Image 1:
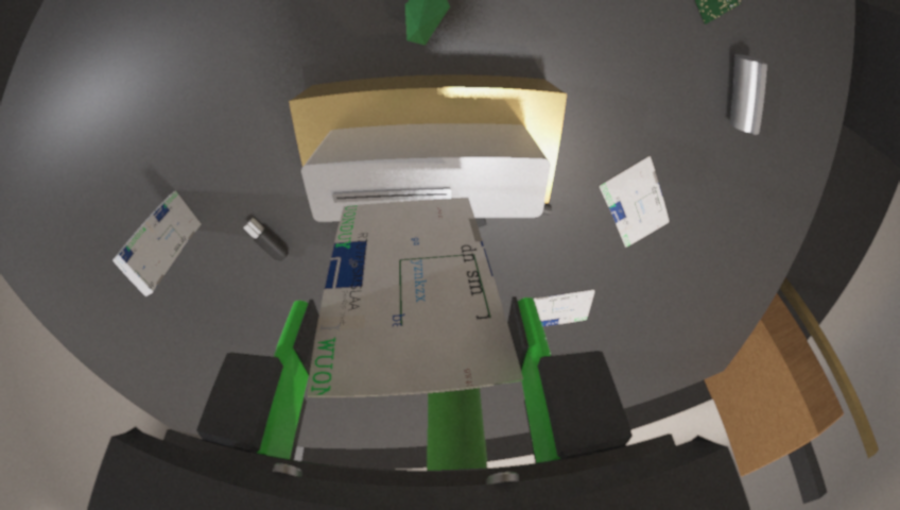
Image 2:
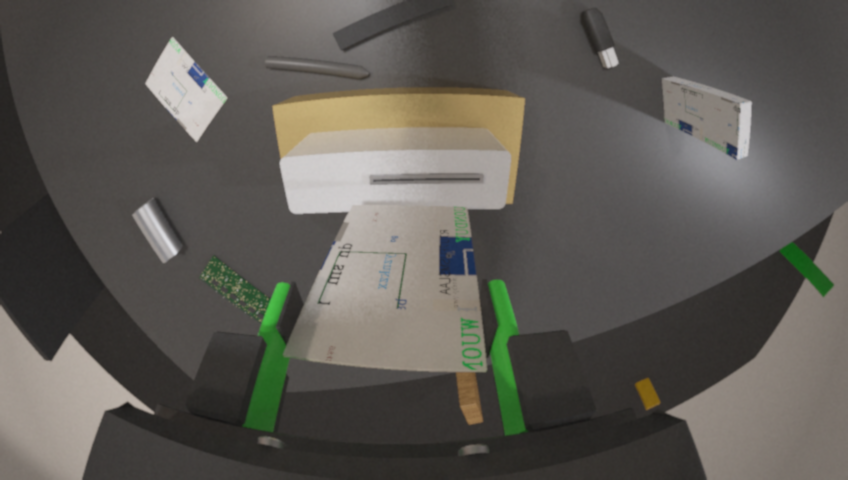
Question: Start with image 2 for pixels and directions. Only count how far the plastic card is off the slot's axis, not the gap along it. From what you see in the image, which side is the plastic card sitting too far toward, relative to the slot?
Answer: The left
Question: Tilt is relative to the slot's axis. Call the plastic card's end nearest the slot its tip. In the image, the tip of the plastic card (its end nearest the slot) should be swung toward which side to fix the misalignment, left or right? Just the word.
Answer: left
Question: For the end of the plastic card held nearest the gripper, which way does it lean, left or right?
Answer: left
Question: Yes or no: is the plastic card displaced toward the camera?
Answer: No
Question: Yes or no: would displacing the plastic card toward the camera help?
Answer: Yes
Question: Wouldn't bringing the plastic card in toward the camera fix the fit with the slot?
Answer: Yes
